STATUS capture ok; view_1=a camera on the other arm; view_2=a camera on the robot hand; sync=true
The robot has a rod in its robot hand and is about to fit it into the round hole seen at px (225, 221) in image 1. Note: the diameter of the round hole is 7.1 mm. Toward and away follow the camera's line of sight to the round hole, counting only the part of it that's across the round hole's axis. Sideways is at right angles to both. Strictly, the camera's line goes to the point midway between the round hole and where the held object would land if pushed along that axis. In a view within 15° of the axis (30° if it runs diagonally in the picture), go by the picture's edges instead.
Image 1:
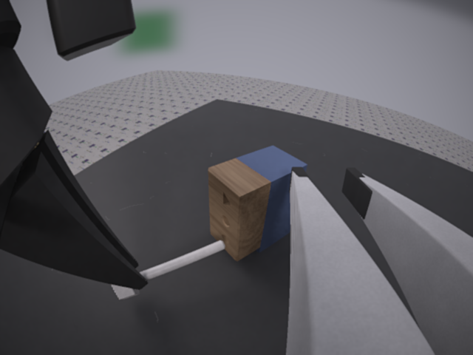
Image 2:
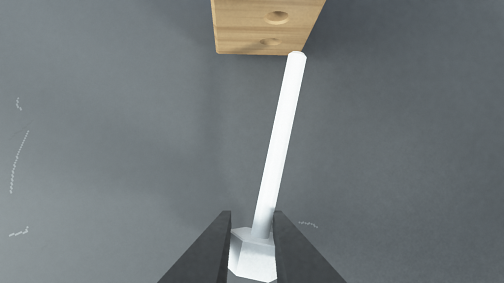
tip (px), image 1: (223, 243)
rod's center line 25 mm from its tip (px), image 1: (188, 258)
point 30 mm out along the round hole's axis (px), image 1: (185, 240)
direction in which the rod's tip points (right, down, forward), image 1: [0.89, -0.33, 0.31]
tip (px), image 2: (298, 53)
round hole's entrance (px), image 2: (276, 18)
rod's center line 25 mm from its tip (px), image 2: (283, 123)
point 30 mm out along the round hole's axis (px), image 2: (277, 109)
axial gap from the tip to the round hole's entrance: 7 mm
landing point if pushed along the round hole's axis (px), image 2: (297, 32)
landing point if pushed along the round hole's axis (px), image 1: (232, 238)
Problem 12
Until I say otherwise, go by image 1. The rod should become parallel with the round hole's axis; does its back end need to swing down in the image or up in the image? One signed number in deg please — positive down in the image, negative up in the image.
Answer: 4
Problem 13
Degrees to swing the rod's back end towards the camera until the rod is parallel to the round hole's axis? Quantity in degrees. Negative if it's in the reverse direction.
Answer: 13
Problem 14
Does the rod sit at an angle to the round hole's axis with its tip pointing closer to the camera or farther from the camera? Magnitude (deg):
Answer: 13° closer
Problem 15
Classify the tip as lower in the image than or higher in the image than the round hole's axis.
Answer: lower
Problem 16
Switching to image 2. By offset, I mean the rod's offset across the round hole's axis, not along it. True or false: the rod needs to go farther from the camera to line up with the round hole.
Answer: False
